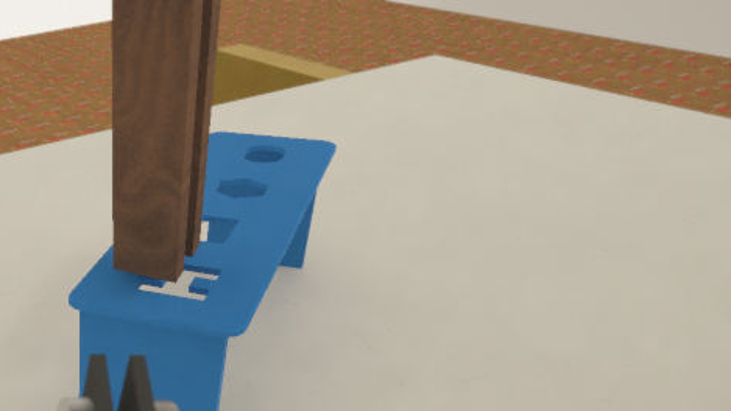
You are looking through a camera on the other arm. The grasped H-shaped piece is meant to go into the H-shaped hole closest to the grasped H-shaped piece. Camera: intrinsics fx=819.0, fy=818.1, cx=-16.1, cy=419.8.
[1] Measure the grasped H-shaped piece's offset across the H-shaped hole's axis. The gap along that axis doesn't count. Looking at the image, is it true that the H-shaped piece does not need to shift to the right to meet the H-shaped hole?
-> No
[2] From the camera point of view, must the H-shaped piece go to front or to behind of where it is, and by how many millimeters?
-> To front, 4.0 mm
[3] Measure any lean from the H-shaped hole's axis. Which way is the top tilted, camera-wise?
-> Toward the camera.
